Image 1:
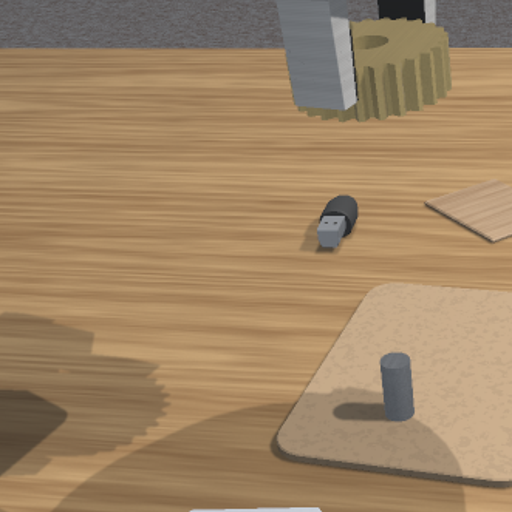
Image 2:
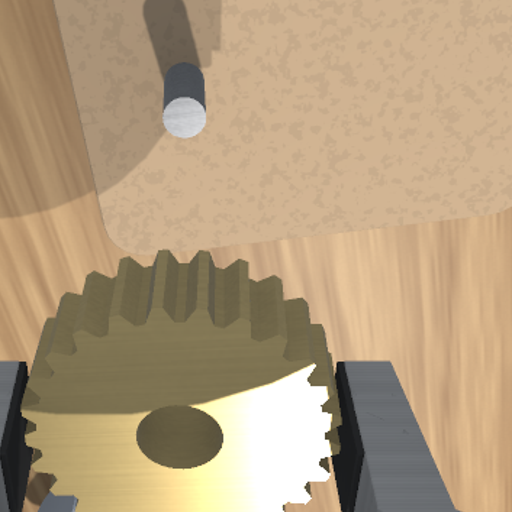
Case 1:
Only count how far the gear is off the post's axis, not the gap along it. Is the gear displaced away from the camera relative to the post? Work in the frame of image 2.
Yes
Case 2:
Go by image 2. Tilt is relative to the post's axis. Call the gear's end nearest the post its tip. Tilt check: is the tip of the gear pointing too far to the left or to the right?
right
